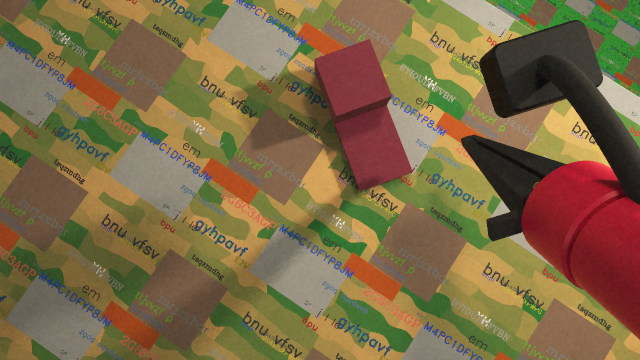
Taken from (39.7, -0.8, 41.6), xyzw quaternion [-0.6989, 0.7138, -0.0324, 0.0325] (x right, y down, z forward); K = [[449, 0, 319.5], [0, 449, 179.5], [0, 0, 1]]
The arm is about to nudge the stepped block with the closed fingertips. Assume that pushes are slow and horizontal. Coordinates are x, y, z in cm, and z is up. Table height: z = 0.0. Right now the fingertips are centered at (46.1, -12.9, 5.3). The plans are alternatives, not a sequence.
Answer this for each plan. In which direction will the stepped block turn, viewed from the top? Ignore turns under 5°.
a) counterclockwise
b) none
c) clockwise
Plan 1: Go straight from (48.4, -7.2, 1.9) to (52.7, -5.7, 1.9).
a
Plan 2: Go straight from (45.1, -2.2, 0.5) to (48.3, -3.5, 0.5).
a
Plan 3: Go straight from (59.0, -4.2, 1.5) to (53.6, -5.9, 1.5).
c
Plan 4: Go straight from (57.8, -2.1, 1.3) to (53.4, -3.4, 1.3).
b
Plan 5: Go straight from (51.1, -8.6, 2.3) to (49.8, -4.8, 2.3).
c
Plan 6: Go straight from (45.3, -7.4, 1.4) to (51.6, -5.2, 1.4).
a
